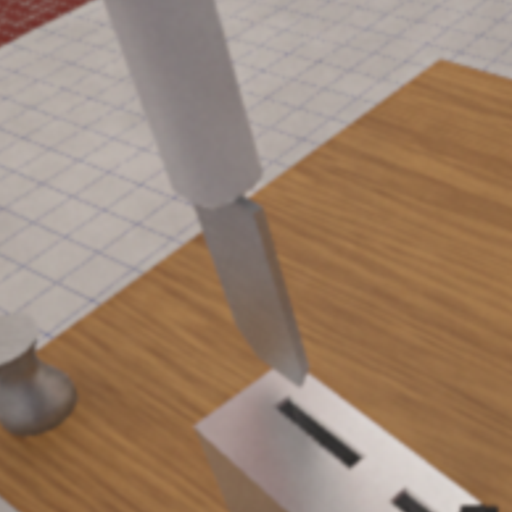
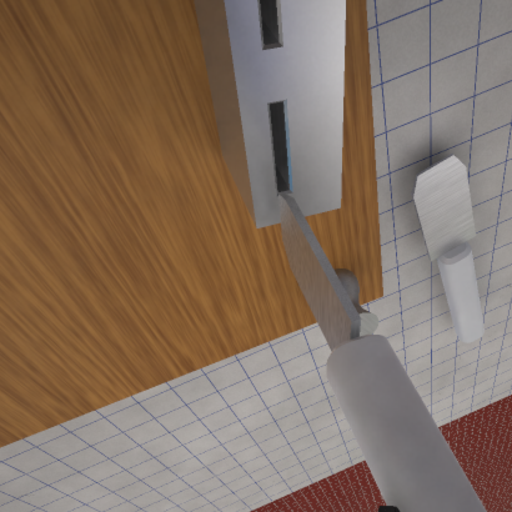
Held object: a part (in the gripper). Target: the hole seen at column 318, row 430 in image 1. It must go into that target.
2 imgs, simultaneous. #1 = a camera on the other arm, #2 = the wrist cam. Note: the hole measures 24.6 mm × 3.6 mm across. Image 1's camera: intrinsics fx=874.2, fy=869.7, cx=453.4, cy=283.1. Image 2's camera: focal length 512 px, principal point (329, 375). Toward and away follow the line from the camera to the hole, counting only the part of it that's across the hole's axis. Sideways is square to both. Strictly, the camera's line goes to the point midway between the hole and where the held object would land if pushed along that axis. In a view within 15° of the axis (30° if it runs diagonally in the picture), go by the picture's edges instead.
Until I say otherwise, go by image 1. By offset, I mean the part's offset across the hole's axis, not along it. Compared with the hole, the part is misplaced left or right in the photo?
Left
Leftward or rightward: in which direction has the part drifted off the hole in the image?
Leftward
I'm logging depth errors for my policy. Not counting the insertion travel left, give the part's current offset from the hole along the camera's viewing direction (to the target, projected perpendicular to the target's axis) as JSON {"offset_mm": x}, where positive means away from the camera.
{"offset_mm": 15}
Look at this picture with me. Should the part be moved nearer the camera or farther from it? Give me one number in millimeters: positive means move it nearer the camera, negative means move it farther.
+15 mm
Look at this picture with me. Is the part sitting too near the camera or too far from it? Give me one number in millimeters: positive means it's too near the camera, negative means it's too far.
-15 mm
